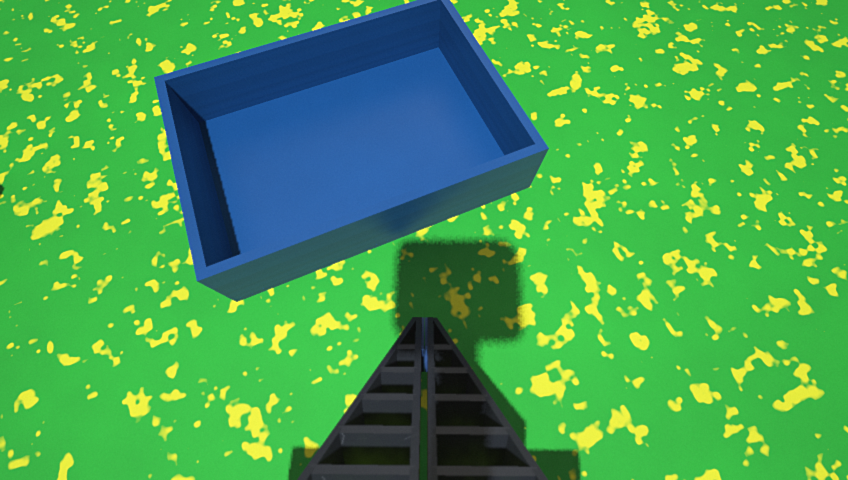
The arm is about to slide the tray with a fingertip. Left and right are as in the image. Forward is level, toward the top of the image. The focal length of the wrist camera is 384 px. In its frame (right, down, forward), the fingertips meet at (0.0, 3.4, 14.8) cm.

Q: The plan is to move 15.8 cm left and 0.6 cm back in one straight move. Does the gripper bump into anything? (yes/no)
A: no

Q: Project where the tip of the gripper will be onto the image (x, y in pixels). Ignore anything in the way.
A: (6, 345)

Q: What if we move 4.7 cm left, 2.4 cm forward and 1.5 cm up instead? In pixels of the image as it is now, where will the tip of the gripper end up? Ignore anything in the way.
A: (298, 256)

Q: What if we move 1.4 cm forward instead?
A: (424, 293)
